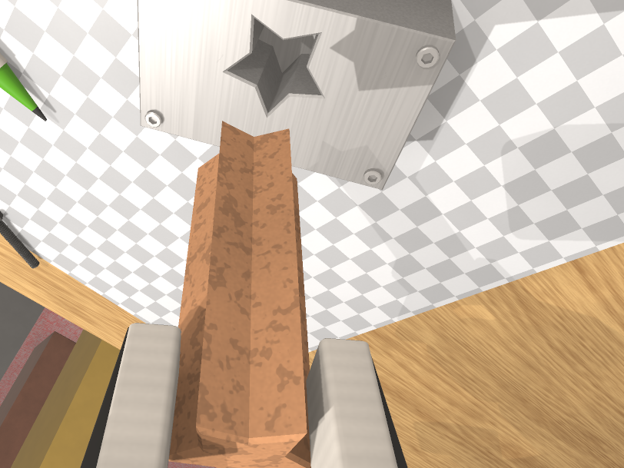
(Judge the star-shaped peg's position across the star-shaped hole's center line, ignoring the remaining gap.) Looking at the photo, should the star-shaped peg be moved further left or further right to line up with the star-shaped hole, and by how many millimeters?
Further left, 1 mm
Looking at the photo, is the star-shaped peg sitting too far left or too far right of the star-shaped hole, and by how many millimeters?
Too far right, 1 mm
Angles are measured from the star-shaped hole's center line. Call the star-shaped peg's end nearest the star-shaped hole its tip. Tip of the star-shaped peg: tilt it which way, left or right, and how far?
12° to the right
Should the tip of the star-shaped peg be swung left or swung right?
It should be swung right.
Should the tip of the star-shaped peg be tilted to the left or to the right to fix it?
The tip should be tilted to the right.
